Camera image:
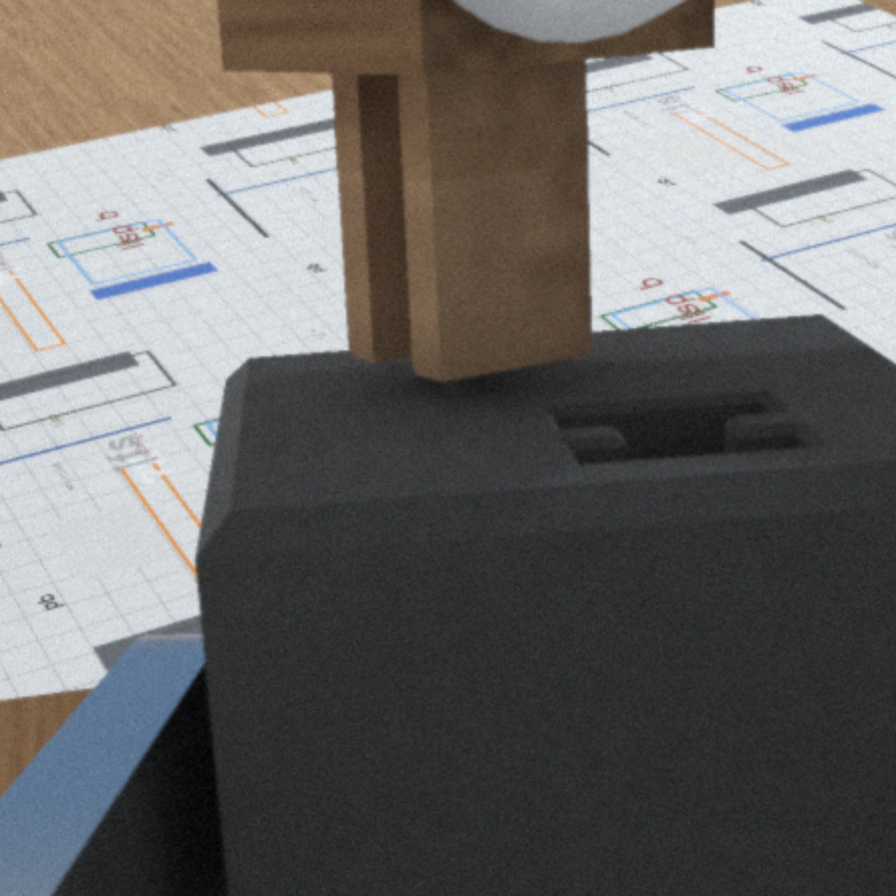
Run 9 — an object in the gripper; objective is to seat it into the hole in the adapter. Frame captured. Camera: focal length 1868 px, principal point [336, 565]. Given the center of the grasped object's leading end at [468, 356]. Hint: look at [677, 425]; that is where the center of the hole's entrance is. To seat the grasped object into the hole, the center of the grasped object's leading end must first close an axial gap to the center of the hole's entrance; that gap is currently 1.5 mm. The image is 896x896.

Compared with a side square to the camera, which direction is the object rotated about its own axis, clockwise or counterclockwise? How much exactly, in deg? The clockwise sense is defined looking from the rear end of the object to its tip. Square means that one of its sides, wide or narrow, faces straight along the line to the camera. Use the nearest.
counterclockwise, 33°

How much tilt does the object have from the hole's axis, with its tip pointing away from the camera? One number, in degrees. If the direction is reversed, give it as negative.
-1

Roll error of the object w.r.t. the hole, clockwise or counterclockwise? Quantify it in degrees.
counterclockwise, 28°

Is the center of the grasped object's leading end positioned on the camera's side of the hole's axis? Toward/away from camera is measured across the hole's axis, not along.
no

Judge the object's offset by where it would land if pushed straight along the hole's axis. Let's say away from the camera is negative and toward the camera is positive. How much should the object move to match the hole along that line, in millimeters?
+10.0 mm
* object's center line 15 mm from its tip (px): [455, 46]
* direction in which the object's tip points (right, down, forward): [0.06, 0.95, 0.30]
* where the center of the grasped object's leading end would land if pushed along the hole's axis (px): [470, 385]
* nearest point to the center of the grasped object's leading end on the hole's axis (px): [676, 392]
